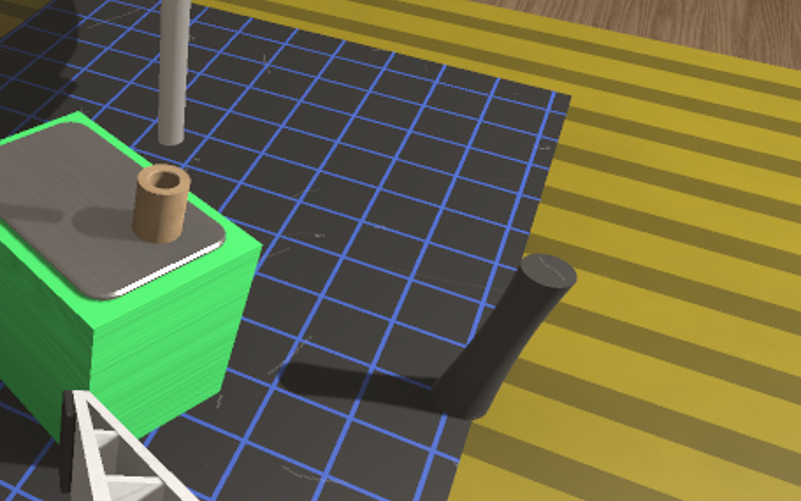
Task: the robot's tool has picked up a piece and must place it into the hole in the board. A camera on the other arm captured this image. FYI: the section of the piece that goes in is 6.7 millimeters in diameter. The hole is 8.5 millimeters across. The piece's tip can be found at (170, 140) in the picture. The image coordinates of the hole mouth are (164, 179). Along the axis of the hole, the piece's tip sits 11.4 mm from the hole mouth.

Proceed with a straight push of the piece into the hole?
No. Tilt the piece's top 6° right, pivoting on its lower end. Then slide it straight in.
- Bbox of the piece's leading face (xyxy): [157, 133, 183, 146]
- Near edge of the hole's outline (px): (162, 188)
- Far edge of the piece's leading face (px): (171, 133)
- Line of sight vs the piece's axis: 62°
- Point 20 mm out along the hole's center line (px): (174, 109)
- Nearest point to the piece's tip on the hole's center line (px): (169, 140)
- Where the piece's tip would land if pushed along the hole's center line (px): (164, 178)
